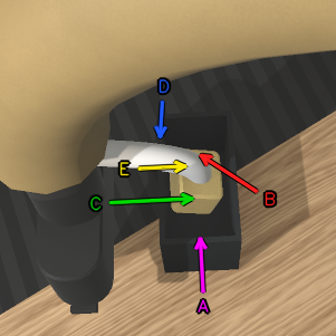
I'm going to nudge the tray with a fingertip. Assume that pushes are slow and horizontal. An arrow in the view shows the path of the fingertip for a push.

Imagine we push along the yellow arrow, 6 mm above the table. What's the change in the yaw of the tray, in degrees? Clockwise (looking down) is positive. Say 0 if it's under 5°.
24
